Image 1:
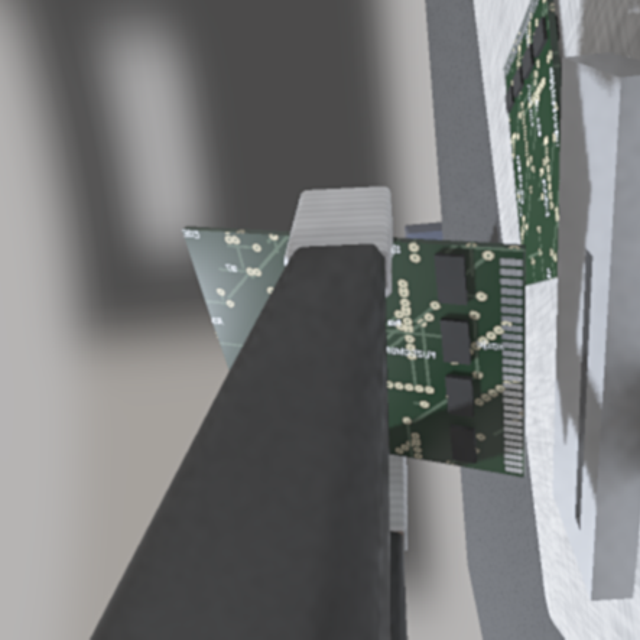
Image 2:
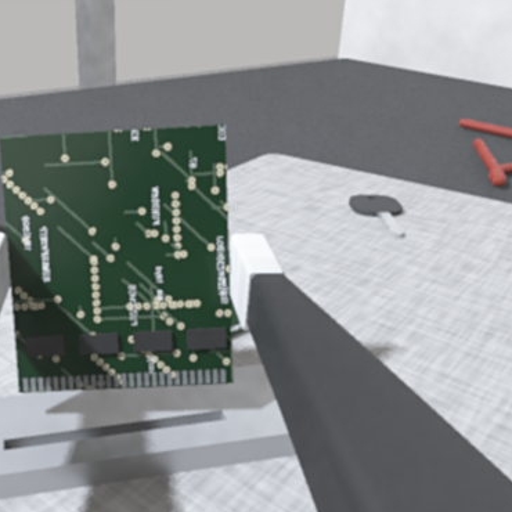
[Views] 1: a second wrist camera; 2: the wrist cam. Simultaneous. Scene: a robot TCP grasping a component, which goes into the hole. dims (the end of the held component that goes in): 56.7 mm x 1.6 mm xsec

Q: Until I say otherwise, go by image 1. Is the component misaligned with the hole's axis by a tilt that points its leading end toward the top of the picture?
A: no

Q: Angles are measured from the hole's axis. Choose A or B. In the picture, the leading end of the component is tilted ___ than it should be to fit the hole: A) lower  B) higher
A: A

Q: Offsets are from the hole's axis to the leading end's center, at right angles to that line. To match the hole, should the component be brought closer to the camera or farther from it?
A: Closer

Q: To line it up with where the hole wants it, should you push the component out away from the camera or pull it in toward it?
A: Pull in

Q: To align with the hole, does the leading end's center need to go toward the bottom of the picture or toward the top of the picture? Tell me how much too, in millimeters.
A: down, 5.7 mm

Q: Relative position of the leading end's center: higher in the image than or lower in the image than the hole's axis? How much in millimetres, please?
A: higher, 5.7 mm

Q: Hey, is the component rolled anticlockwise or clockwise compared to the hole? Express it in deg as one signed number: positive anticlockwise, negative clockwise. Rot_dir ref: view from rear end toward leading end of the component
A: -10

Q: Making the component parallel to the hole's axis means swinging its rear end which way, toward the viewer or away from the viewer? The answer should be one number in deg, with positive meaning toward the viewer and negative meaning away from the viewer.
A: +16

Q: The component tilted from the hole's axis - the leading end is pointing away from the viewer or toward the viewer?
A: toward
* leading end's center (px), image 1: (525, 375)
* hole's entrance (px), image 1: (582, 401)
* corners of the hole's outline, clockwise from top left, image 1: (585, 247), (592, 256), (580, 531), (574, 517)
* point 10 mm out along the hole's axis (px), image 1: (527, 406)
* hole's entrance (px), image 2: (116, 429)
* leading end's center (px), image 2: (125, 387)
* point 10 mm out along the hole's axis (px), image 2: (115, 399)
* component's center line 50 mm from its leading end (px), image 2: (115, 198)
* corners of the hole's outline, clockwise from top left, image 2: (3, 439), (222, 410), (226, 419), (3, 450)
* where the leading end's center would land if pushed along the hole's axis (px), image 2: (126, 415)
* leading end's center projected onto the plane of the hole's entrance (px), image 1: (575, 371)

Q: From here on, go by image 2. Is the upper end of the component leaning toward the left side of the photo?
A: Yes

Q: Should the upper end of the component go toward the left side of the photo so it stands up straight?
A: No
